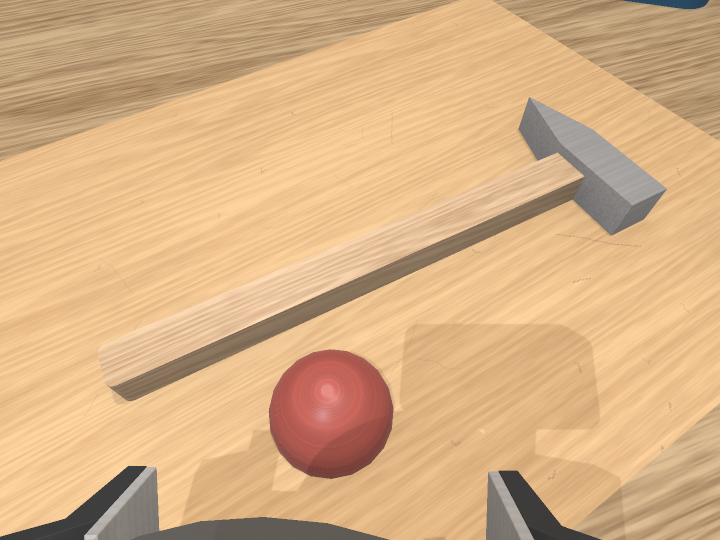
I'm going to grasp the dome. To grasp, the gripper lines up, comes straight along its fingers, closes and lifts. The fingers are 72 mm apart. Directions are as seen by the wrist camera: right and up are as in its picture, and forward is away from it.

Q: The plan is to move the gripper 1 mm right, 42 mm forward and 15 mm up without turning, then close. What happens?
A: The fingers miss it, and close on air.

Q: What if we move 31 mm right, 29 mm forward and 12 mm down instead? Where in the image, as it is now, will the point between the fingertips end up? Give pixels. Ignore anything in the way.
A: (440, 502)

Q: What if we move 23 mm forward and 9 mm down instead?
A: (328, 502)
